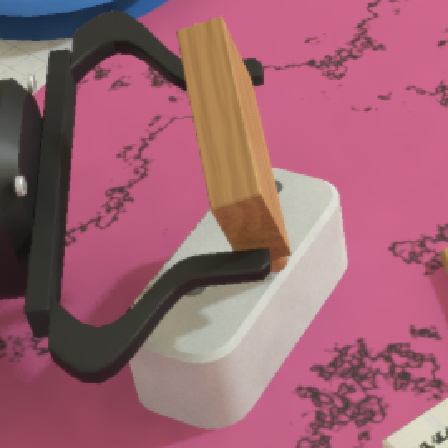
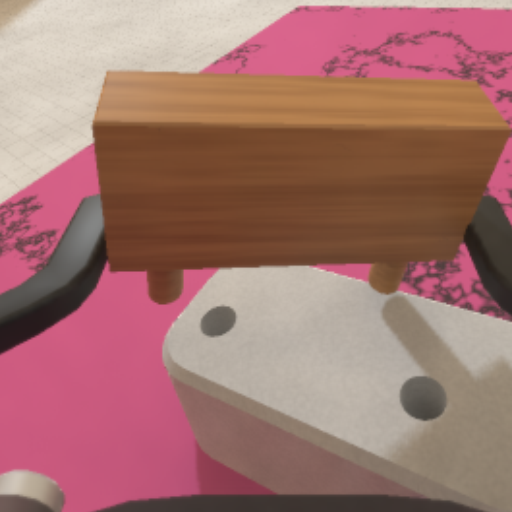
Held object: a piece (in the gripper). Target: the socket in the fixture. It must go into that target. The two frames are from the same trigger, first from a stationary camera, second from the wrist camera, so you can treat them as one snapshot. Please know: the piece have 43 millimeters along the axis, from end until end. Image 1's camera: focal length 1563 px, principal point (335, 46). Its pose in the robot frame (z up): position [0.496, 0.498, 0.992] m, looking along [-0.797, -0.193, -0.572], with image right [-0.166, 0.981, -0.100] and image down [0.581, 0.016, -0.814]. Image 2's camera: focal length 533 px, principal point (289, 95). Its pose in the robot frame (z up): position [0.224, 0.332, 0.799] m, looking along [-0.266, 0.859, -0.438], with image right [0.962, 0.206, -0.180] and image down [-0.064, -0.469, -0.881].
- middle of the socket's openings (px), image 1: (232, 235)
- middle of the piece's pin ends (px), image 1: (262, 198)
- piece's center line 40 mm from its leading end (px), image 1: (219, 114)
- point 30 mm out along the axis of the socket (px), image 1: (216, 147)
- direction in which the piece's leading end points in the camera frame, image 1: [0.23, 0.59, 0.78]
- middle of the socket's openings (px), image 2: (309, 354)
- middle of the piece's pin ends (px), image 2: (278, 286)
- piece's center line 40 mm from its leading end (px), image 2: (306, 115)
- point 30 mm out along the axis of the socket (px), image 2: (277, 222)
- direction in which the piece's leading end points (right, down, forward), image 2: [-0.11, 0.82, 0.57]
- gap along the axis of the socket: 7.9 mm
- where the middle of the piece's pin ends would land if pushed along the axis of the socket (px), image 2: (285, 316)
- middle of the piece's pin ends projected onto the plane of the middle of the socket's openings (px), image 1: (266, 221)
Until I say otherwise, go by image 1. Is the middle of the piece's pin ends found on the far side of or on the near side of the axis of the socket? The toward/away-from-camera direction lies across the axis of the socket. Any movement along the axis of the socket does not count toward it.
far side
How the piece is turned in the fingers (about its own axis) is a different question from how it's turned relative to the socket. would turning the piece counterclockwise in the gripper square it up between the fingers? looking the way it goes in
no
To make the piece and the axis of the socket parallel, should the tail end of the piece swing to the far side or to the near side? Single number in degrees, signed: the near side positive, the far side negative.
-15.9
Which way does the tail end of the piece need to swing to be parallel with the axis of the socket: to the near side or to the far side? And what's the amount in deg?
far side, 15.9°
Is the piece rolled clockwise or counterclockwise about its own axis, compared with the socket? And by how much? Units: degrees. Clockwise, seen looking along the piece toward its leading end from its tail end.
counterclockwise, 36.4°
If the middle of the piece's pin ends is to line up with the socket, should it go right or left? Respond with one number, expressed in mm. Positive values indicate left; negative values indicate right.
+9.4
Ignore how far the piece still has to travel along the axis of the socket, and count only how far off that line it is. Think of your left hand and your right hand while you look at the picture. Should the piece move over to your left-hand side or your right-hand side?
It should move over to the left-hand side.
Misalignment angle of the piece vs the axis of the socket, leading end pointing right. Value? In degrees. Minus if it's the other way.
+10.3
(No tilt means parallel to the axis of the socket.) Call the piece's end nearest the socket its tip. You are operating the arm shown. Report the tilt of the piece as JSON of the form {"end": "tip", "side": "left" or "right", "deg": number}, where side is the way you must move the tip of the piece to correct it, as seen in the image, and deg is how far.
{"end": "tip", "side": "left", "deg": 10.3}
